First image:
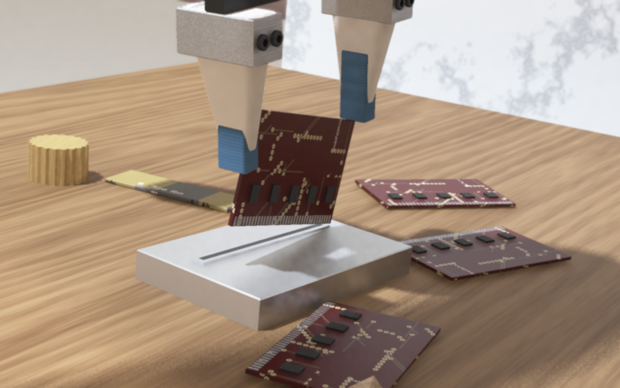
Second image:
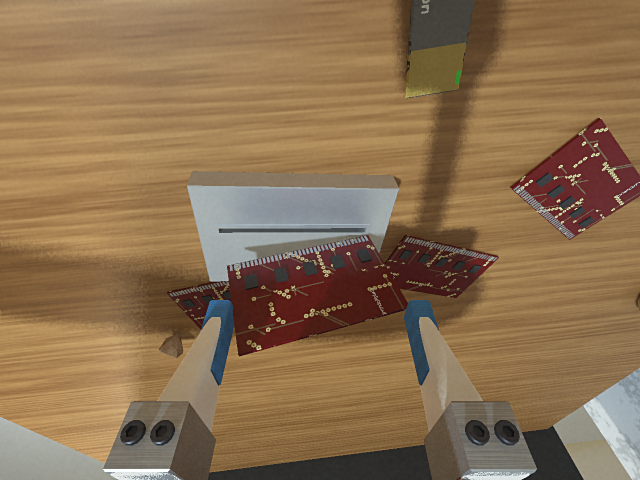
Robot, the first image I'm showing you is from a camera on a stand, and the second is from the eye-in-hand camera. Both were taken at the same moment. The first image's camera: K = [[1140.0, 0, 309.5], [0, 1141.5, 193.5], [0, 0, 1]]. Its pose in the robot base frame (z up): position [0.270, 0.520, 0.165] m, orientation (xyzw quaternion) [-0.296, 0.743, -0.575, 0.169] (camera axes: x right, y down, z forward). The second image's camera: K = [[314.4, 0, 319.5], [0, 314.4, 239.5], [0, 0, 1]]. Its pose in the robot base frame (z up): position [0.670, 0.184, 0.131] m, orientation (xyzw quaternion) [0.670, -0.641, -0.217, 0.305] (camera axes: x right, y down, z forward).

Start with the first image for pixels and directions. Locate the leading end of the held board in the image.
[282, 224]

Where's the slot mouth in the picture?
[264, 240]

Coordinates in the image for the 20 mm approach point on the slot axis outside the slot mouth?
[268, 194]

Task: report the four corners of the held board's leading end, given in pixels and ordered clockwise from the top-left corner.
[230, 225], [325, 222], [328, 223], [233, 226]

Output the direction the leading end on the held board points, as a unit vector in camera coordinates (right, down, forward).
[-0.23, 0.96, 0.14]

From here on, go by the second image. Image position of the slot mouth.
[294, 230]

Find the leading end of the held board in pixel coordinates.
[300, 250]

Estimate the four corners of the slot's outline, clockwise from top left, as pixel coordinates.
[219, 228], [365, 228], [364, 232], [219, 232]

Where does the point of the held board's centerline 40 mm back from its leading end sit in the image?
[324, 317]

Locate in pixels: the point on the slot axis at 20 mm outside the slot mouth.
[296, 258]

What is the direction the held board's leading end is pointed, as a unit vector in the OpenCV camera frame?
[-0.29, -0.69, 0.67]

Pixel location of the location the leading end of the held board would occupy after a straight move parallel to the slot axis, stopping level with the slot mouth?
[300, 239]

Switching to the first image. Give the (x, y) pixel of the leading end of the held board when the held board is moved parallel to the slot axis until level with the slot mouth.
[280, 243]

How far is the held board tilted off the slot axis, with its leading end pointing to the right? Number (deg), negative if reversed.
-8

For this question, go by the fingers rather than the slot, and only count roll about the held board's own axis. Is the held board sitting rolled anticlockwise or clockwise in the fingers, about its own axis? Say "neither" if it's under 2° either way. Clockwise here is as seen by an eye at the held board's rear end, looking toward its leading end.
neither

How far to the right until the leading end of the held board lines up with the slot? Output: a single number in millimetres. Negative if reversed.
-6.9

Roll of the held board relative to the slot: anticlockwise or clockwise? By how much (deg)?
Anticlockwise, 5°

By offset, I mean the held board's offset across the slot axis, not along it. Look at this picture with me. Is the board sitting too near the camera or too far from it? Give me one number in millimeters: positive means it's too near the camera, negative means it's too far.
+1.6 mm

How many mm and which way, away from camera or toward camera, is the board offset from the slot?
1.6 mm toward the camera.

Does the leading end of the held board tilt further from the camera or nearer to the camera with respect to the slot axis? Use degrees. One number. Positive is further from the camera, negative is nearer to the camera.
-8
